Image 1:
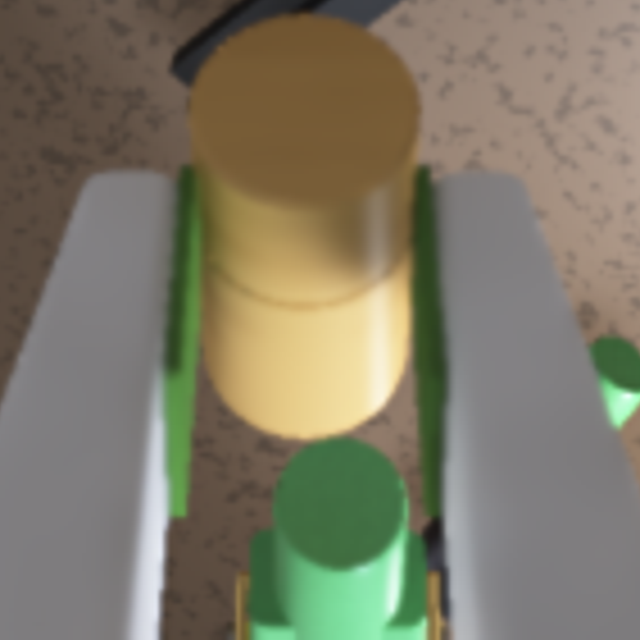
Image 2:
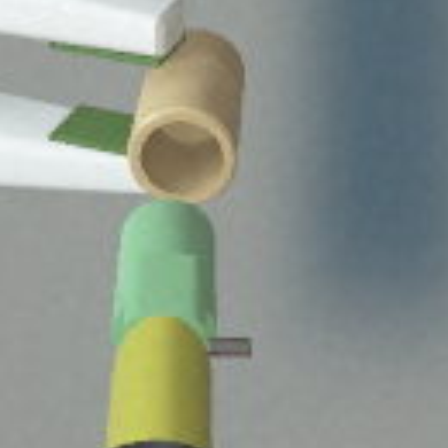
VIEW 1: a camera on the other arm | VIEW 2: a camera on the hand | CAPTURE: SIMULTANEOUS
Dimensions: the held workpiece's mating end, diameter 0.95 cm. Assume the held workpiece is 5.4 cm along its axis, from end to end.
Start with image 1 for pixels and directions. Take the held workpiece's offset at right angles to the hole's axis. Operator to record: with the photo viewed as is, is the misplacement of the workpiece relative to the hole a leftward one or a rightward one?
Rightward
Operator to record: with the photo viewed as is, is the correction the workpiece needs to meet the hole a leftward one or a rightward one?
Leftward
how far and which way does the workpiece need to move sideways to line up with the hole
3 mm left
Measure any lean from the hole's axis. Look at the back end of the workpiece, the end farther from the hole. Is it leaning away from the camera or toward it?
Away
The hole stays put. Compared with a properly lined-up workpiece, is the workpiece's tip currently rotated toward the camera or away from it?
The tip is rotated 4° toward the camera.
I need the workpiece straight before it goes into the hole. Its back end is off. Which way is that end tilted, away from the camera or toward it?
Away from the camera.
